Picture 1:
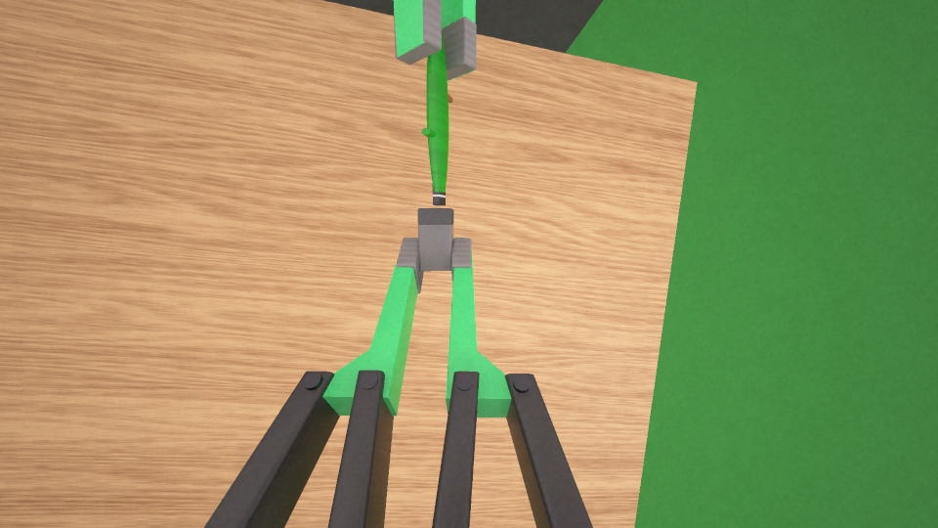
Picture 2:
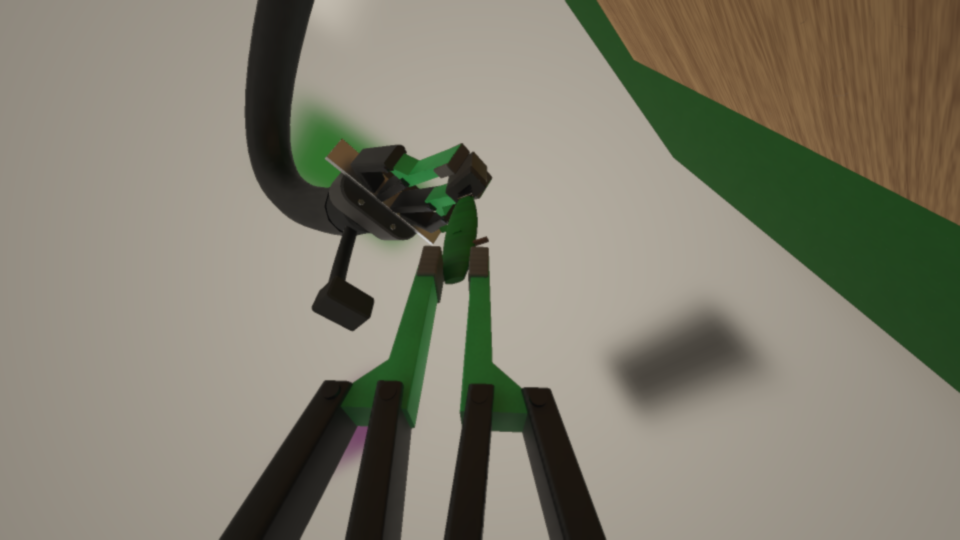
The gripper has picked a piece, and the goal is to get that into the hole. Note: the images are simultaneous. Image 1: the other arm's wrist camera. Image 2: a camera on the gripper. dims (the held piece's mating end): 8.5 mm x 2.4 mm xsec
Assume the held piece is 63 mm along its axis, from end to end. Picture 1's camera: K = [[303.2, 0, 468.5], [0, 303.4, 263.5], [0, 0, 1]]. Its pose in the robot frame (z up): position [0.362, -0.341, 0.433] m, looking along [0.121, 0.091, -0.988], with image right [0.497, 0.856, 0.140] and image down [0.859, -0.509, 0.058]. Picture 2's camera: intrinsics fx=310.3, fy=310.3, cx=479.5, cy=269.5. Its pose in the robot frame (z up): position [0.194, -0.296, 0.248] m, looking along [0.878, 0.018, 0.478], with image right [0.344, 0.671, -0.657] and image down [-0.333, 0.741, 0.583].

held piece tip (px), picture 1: [439, 205]
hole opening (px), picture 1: [436, 208]
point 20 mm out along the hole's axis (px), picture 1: [435, 157]
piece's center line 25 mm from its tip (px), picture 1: [438, 140]
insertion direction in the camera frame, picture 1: [0.00, 0.99, 0.16]
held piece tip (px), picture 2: [466, 194]
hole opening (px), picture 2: [465, 190]
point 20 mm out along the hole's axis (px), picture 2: [462, 212]
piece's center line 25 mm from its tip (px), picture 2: [462, 222]
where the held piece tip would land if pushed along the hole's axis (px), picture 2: [466, 193]
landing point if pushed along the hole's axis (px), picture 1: [439, 208]
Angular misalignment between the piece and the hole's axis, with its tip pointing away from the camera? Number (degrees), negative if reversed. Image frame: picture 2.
0
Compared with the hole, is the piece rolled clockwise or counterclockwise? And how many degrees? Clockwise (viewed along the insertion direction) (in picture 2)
clockwise, 17°
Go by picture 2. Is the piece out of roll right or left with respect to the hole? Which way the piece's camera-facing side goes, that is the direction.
right
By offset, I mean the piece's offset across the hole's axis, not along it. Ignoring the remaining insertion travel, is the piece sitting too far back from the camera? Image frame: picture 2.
Yes.
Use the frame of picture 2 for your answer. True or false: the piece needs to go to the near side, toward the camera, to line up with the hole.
True
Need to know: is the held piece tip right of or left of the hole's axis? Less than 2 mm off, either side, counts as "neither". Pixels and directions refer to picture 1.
neither
